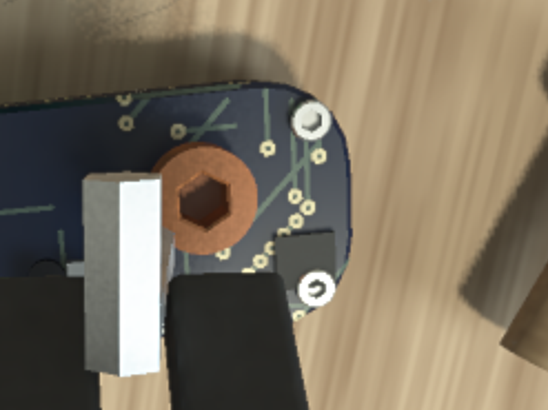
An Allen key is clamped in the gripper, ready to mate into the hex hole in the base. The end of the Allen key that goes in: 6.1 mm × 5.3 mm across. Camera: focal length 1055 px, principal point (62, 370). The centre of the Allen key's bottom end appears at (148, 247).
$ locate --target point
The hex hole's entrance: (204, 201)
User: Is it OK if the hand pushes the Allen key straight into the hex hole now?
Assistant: Not yet. Swing the Allen key's tail end 7° right, pivoting on its tip. Turn it 5° counterclockwise, as seen from its tail end. Shift the Allen key 8.9 mm right and 0.8 mm up in the image. Then slide it straight in.
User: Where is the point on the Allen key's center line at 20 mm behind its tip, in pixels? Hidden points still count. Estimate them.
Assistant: (133, 292)
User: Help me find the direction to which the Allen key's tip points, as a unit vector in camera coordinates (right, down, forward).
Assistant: [0.14, -0.29, 0.95]
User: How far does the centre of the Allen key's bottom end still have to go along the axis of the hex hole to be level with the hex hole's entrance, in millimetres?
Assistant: Unclear from nearly end-on: about 24 to 38 mm. A look from the side would settle it.
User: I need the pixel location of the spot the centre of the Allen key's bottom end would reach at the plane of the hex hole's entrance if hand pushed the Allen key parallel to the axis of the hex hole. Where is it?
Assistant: (133, 208)
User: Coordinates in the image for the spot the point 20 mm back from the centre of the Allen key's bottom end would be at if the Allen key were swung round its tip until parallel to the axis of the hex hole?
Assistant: (164, 290)
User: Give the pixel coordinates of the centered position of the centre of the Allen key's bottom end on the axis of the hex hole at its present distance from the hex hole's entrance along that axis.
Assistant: (237, 239)
